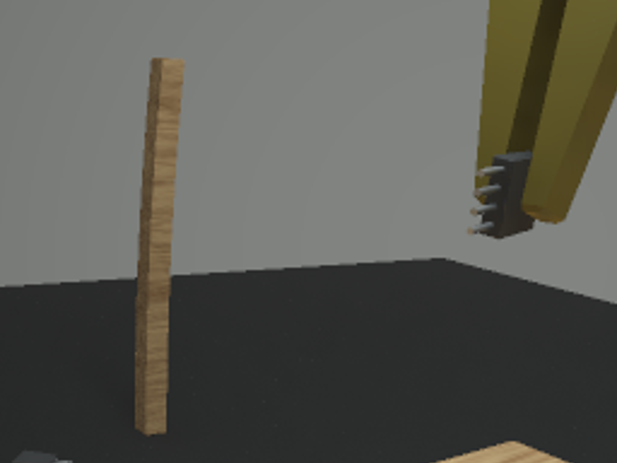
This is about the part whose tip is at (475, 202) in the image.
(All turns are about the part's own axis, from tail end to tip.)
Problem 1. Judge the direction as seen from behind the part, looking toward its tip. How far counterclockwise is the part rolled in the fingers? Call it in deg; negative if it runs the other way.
7
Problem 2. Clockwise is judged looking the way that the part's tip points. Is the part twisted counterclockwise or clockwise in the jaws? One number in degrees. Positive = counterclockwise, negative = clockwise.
7
